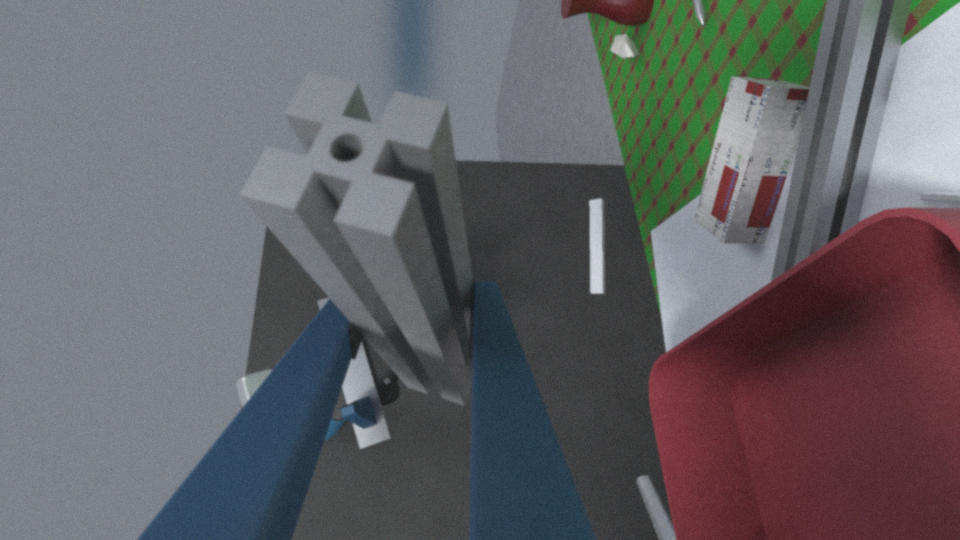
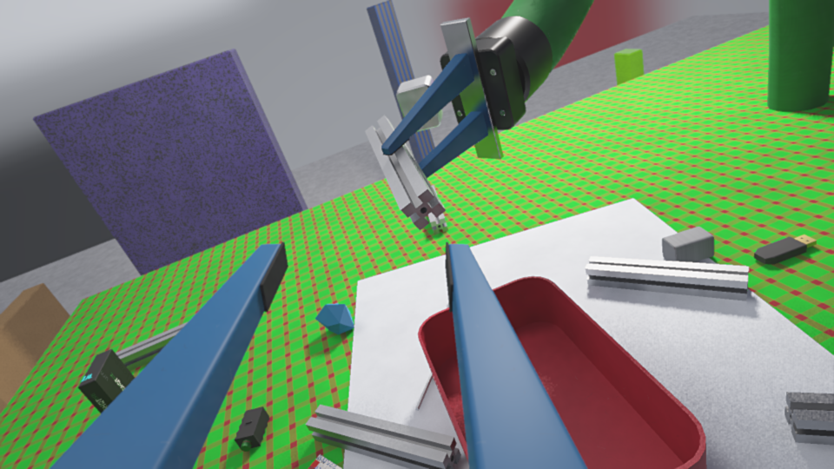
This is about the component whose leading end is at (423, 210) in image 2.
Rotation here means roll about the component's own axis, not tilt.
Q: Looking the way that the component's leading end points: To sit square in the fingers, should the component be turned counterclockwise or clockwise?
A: Counterclockwise

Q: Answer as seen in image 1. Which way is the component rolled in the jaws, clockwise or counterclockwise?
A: Clockwise
